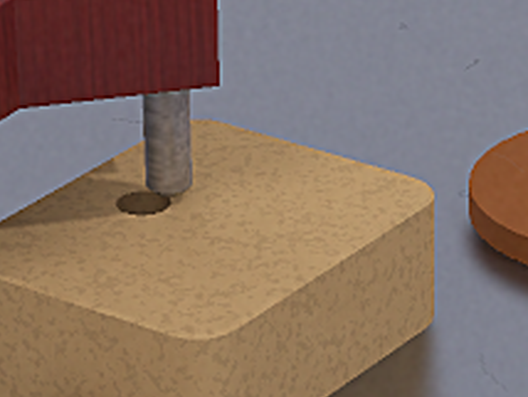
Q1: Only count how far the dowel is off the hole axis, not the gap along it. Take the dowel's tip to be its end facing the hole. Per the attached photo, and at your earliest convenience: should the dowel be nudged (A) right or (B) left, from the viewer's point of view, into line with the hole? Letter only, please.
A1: B
